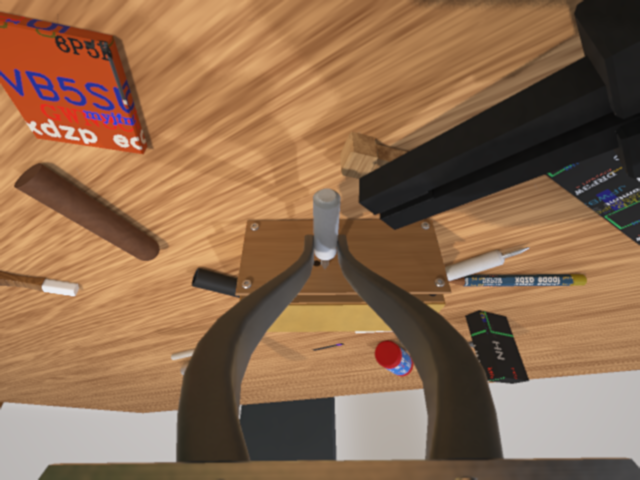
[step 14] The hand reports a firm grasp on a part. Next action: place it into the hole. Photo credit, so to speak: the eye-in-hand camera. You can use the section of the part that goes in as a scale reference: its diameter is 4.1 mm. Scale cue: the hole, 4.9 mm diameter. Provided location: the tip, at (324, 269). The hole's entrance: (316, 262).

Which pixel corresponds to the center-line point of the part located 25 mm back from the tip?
(325, 243)
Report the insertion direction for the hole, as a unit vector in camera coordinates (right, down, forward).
[0.00, 0.56, 0.83]
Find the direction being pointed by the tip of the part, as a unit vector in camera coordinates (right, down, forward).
[0.00, 0.56, 0.83]
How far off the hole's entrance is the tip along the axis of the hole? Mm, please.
1 mm
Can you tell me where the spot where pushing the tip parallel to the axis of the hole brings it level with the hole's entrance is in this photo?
(324, 269)
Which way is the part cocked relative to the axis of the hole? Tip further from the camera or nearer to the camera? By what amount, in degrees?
0.0°
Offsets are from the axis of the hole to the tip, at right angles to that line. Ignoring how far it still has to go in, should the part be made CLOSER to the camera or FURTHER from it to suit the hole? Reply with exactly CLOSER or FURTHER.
FURTHER
